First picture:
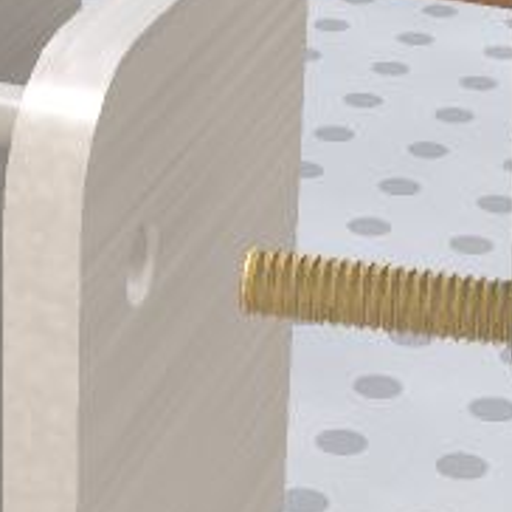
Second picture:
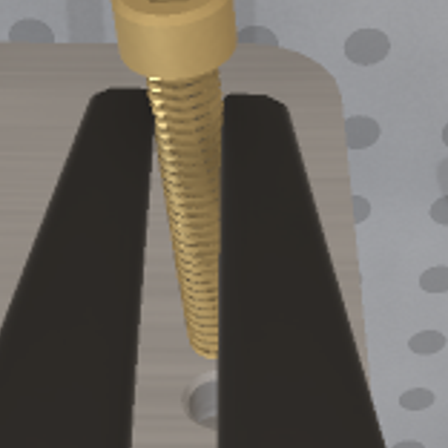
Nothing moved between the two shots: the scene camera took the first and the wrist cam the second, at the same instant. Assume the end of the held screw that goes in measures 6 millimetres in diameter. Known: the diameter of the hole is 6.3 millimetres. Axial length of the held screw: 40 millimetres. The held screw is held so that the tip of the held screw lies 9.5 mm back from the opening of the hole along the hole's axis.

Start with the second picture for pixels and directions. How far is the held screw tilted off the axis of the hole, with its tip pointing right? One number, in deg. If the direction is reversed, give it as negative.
4

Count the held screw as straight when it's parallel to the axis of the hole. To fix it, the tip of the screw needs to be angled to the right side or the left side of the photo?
It needs to be angled to the left side.

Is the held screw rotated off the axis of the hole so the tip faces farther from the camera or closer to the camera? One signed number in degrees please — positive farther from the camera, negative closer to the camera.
0

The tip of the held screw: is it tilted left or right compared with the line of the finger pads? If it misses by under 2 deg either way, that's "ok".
right
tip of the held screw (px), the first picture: (247, 280)
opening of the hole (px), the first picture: (142, 262)
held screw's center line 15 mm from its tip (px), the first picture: (421, 302)
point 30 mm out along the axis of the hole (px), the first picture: (484, 320)
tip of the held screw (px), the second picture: (219, 337)
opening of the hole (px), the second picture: (220, 399)
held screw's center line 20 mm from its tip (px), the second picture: (197, 183)
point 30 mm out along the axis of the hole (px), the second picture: (213, 177)
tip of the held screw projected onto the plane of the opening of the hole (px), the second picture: (221, 399)
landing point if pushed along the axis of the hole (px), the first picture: (141, 262)
